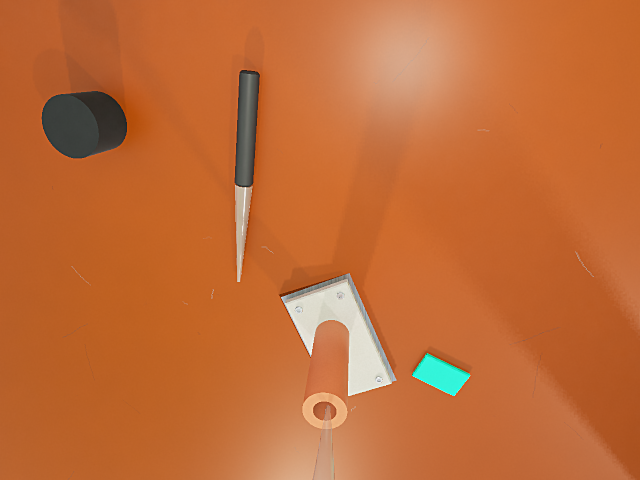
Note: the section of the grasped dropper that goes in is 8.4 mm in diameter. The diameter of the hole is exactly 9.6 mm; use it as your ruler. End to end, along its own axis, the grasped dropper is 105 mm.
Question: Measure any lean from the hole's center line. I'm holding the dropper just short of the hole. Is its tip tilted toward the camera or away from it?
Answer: Away from the camera.

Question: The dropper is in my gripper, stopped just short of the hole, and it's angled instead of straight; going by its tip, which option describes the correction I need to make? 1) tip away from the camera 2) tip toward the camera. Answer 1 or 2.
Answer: 2

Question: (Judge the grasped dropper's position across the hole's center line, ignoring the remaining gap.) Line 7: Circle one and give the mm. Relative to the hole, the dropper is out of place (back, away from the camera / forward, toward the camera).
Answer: Forward, toward the camera, 2.5 mm

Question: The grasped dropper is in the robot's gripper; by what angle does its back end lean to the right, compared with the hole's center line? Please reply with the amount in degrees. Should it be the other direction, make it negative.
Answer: 1
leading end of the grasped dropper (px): [328, 407]
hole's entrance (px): [324, 411]
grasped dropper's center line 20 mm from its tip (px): [326, 437]
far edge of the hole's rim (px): [323, 420]
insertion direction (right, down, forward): [0.09, -0.33, 0.94]

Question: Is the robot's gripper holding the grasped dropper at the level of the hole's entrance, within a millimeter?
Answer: yes
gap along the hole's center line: 0.3 mm
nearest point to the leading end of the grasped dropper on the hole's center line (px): [324, 411]
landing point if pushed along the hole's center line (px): [328, 406]
